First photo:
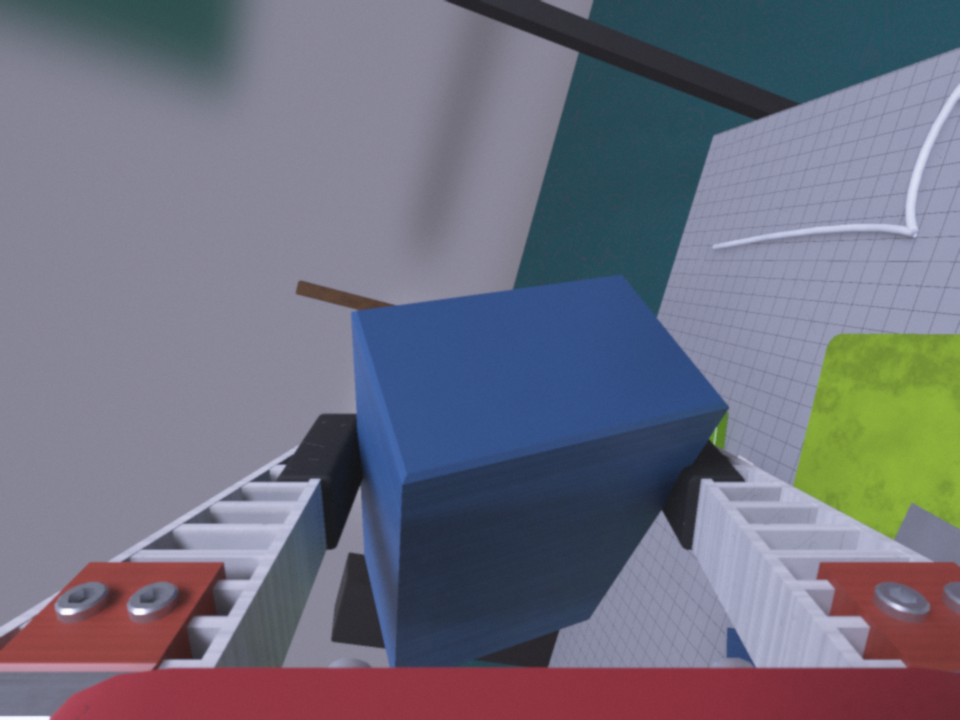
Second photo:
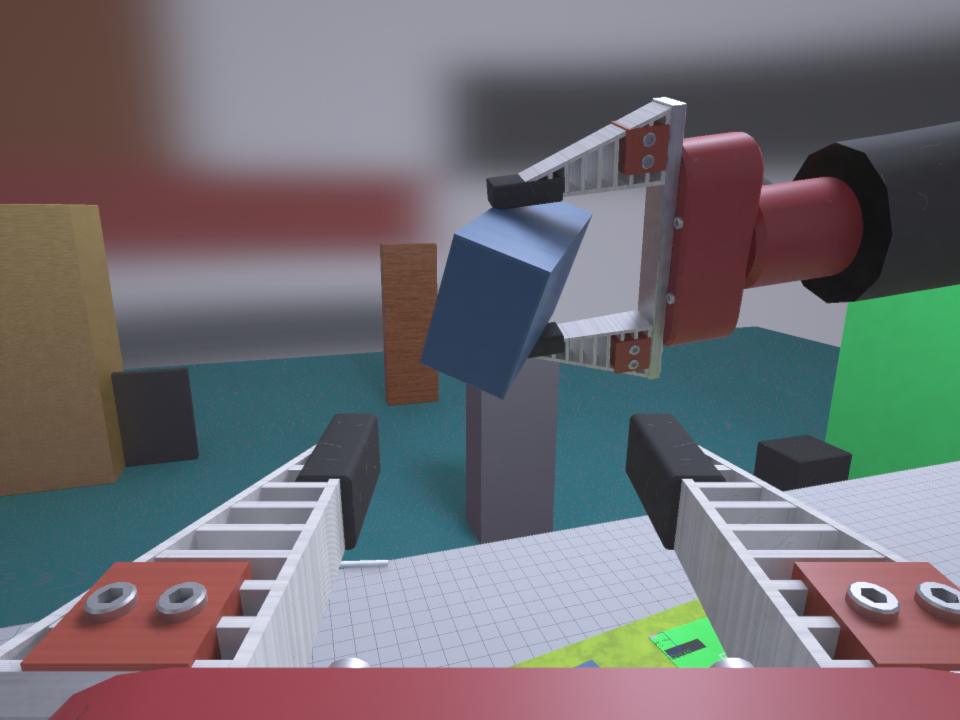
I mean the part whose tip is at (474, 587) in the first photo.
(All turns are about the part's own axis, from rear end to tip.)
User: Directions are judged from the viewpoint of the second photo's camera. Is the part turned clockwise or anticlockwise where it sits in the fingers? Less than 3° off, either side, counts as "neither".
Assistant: clockwise
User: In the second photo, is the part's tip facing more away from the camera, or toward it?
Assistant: toward
